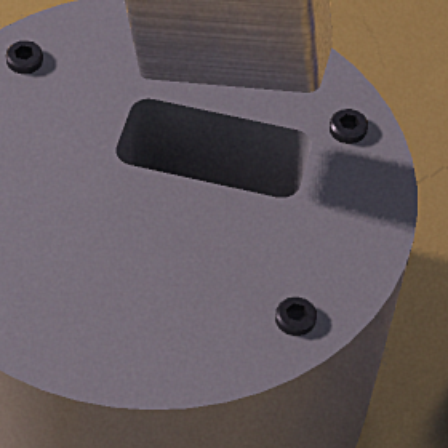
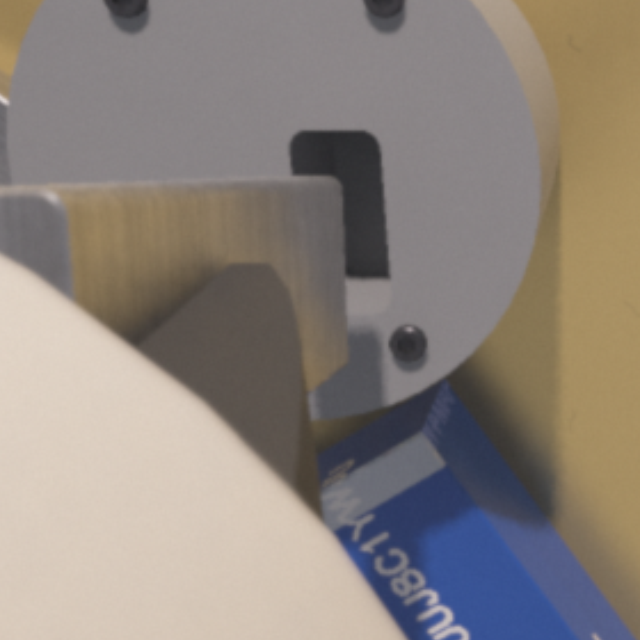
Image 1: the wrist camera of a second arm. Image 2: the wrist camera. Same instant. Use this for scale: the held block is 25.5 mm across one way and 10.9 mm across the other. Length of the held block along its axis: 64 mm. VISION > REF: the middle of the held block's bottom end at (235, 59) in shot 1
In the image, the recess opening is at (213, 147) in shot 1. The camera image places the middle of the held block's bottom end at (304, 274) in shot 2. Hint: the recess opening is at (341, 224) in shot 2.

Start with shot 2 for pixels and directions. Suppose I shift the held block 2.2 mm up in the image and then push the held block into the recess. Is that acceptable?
No. Swing the held block's back end 10° down in the image, pivoting on its tip. Then make that move, and push it straight in.
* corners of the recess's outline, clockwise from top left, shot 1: (135, 95), (315, 133), (295, 201), (111, 160)
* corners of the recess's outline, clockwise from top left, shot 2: (286, 129), (379, 129), (393, 313), (305, 313)
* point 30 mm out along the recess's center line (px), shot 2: (274, 283)
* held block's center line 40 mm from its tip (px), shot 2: (164, 324)
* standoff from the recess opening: 18.8 mm
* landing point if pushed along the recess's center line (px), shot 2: (343, 238)
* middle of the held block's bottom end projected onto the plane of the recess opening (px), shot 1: (228, 150)
